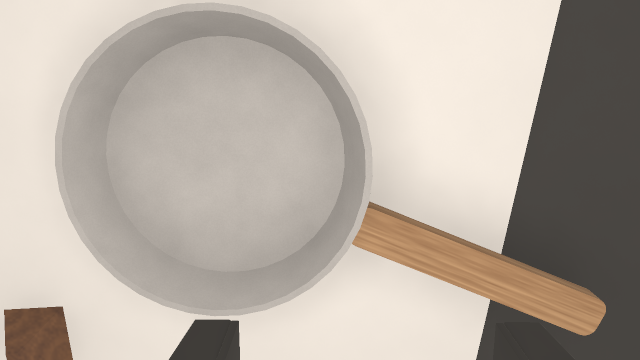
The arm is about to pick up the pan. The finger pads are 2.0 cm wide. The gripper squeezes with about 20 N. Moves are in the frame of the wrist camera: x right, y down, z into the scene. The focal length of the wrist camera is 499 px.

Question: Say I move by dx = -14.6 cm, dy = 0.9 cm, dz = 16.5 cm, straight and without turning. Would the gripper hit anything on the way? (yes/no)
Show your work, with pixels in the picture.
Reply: Path of the gripper's tip: (365, 356) to (90, 271)
Height above the table: 16.2 cm to 0.4 cm
After 18.5 cm, a finger hits the pan at (173, 296).
Answer: yes
